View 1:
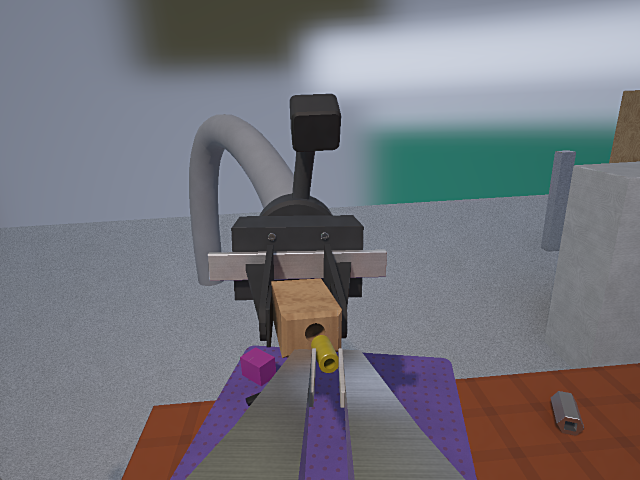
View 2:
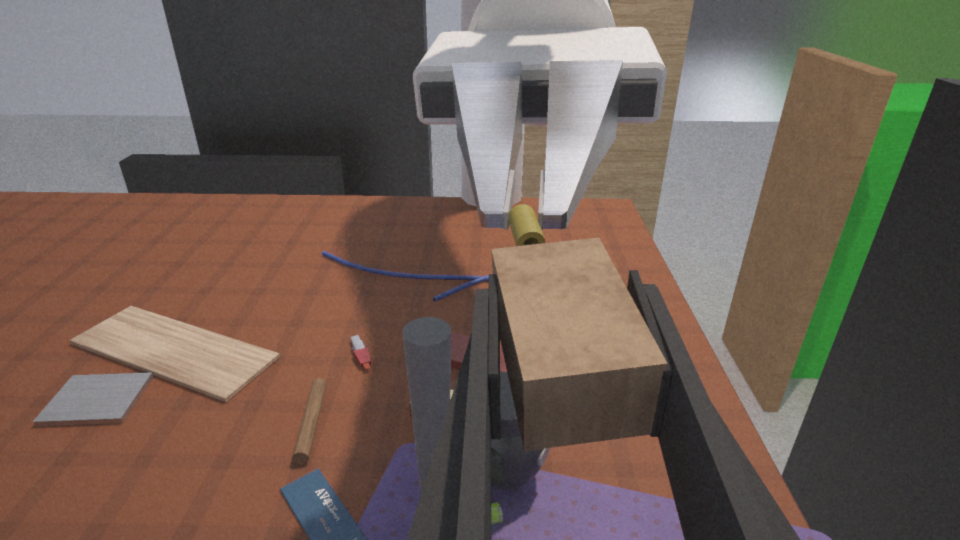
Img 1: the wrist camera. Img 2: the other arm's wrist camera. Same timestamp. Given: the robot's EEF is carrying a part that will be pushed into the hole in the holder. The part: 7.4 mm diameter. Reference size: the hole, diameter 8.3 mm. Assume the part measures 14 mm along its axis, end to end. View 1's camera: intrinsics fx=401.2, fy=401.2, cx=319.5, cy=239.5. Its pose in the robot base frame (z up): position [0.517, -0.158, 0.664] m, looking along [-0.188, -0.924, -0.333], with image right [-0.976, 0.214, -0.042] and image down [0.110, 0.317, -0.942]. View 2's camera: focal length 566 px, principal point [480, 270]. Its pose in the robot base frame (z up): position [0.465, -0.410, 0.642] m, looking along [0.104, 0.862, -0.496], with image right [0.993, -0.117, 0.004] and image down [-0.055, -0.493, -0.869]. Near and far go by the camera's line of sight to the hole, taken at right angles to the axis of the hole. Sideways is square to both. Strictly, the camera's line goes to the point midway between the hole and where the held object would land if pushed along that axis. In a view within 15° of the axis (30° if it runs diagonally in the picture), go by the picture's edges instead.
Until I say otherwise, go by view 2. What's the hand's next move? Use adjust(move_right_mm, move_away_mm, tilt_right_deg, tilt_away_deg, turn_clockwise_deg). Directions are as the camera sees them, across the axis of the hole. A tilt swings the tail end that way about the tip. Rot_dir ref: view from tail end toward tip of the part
adjust(0.0, 0.3, 0, 0, 0)
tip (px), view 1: [320, 344]
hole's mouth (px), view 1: [315, 332]
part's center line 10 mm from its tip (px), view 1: [326, 357]
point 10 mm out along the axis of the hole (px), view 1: [320, 344]
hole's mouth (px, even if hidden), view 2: [539, 268]
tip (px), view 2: [531, 244]
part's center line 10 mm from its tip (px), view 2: [523, 224]
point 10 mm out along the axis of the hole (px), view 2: [531, 245]
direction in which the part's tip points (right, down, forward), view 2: [0.12, 0.58, -0.81]
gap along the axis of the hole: 10.2 mm
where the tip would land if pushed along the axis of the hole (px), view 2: [539, 267]
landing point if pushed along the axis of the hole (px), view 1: [315, 332]
